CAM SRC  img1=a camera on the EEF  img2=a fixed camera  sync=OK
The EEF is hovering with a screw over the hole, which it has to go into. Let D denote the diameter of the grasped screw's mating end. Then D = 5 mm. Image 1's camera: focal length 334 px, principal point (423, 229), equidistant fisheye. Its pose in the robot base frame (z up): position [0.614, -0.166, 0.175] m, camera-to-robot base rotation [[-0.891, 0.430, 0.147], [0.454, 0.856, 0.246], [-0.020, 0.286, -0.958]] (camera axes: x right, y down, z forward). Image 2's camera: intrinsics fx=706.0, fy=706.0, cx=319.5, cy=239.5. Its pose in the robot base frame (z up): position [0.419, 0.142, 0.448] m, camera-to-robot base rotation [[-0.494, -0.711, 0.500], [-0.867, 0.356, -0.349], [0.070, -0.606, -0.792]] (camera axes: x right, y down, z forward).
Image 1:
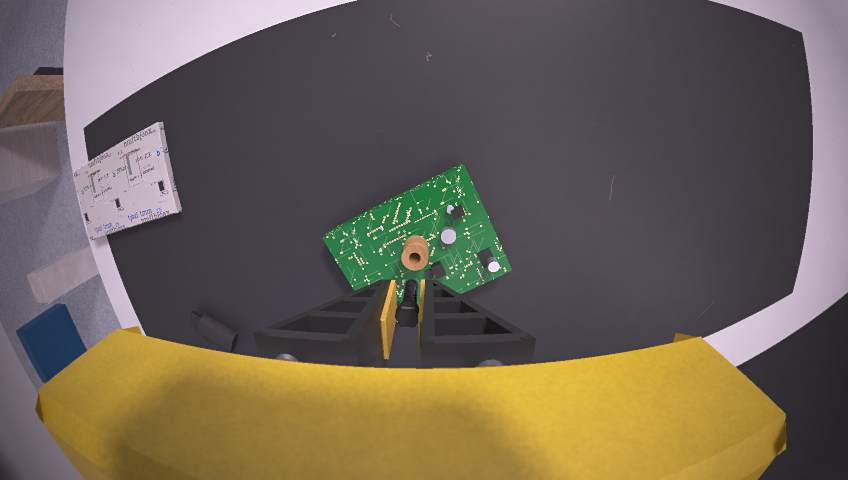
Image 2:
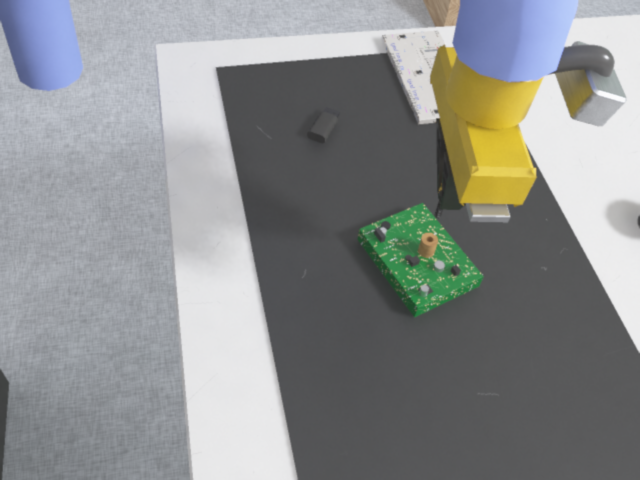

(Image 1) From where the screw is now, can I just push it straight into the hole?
Yes. It's lined up and straight, so guide it straight in.
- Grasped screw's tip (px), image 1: (411, 284)
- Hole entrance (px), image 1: (414, 258)
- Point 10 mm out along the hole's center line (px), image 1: (413, 266)
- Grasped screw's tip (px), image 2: (437, 215)
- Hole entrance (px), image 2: (429, 239)
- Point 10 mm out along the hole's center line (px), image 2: (432, 231)
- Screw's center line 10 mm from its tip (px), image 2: (440, 207)
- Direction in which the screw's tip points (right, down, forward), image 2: [-0.07, 0.61, 0.79]
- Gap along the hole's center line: 28.2 mm
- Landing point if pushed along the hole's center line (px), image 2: (430, 239)
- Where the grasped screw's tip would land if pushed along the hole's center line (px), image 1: (414, 257)
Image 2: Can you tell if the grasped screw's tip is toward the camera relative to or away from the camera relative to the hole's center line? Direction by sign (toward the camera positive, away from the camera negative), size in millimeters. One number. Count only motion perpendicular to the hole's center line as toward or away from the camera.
0.0
